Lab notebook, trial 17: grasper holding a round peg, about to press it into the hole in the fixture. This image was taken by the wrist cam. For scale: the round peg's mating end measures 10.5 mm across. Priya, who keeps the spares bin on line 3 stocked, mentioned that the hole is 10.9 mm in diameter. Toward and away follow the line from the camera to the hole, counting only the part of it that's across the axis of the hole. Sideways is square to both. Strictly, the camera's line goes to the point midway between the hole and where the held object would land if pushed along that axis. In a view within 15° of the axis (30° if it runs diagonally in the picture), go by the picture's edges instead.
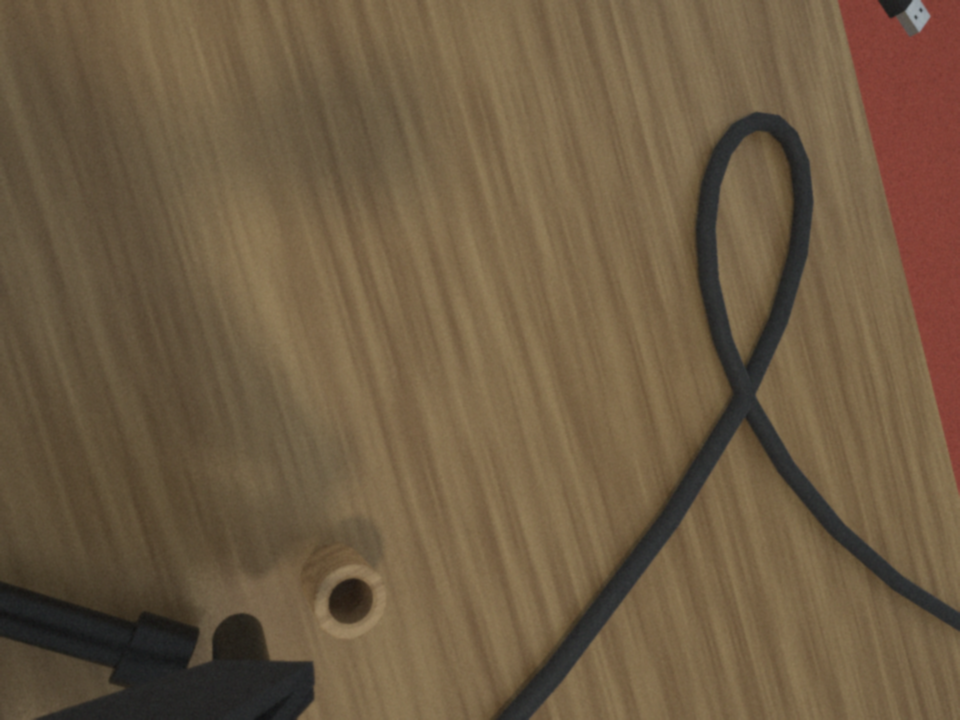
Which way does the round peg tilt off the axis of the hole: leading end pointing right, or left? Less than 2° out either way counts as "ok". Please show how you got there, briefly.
Leading end at [238, 638]
10 mm back along its center line: [240, 654]
If it were straight, that would be at [240, 654]
The difference has a component of 0.0 px left
At about 5.6 px/mm, that's 0.0 / 5.6 = 0.0 mm
Its back end leans asin(0.0 / 10) = 0° that way
=> ok
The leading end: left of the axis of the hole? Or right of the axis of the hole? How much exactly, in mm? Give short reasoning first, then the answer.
Leading end at [238, 638], hole at [351, 602]
Gap along the axis ≈ 7.9 mm
Pushed straight in, it lands at [237, 626]
Its miss has a component of 115.9 px left
Scale that way ≈ 4.64 px/mm
Offset = 115.9 / 4.64 = 25.0 mm
=> left, 25.0 mm
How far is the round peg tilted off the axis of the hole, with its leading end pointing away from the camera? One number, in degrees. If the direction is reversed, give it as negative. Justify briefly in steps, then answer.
Leading end at [238, 638]
10 mm back along its center line: [240, 654]
If it were straight, that would be at [240, 654]
The difference has a component of 0.0 px towards the camera
At about 4.86 px/mm, that's 0.0 / 4.86 = 0.0 mm
Its back end leans asin(0.0 / 10) = 0° that way
=> 0
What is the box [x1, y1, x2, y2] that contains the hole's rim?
[328, 579, 373, 625]
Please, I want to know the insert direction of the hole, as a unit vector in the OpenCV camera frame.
[-0.38, 0.06, 0.92]
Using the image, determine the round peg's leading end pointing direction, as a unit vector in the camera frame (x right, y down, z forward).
[-0.38, 0.06, 0.92]
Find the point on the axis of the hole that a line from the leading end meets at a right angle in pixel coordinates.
[358, 611]
